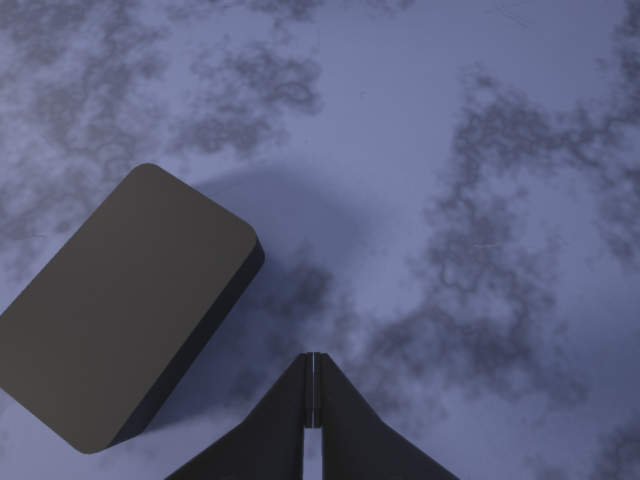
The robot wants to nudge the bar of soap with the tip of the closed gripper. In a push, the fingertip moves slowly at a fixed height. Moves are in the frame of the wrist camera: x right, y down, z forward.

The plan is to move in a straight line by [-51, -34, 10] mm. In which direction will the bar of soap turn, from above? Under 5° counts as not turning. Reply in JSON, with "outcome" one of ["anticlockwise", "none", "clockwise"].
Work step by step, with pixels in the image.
The push goes from [313, 361] to [165, 253].
In the image, it goes mostly left.
The center of mass is at [138, 297]. Projected to the push's height, it's at [134, 296].
The push's line passes above the center of mass.
Pushing left, above the center of mass, turns it counterclockwise.
Answer: {"outcome": "anticlockwise"}

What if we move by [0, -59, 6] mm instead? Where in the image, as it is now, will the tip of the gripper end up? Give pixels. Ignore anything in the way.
[313, 179]
